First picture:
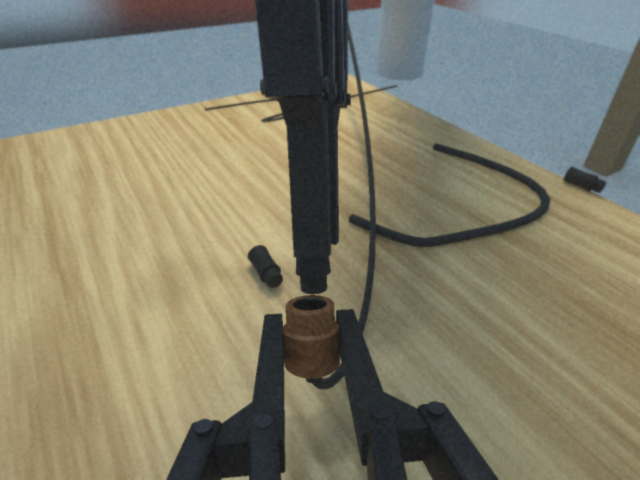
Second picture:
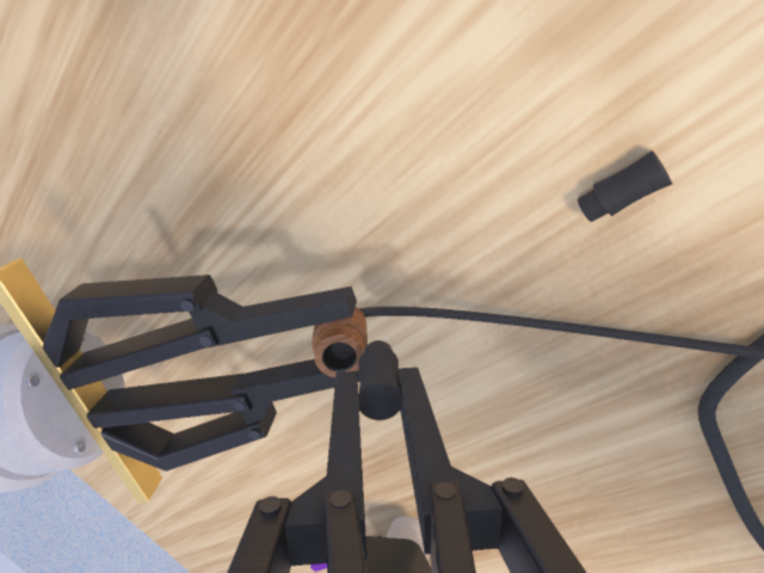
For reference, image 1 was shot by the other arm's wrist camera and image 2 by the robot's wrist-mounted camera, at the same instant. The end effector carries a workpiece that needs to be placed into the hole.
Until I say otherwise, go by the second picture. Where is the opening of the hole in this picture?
(339, 357)
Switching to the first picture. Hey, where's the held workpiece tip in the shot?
(313, 289)
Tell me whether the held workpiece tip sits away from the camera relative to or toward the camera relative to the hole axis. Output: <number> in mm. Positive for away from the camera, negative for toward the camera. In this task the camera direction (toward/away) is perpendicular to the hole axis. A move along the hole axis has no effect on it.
13
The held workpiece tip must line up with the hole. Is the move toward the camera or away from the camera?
Toward
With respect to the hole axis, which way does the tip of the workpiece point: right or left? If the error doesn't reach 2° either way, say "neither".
neither
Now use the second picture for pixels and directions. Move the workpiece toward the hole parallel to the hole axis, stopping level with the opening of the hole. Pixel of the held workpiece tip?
(378, 352)
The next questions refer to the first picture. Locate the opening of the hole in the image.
(309, 303)
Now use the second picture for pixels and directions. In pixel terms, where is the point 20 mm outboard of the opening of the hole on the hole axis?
(338, 391)
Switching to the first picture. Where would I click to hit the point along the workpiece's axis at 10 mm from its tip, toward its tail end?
(312, 264)
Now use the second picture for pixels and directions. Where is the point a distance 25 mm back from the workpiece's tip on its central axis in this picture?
(379, 395)
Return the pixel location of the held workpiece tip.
(378, 352)
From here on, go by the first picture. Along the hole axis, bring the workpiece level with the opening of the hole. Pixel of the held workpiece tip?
(314, 290)
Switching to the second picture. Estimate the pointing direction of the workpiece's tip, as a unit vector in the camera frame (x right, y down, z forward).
[-0.02, -0.41, 0.91]
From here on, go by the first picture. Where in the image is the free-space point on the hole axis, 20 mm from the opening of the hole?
(307, 249)
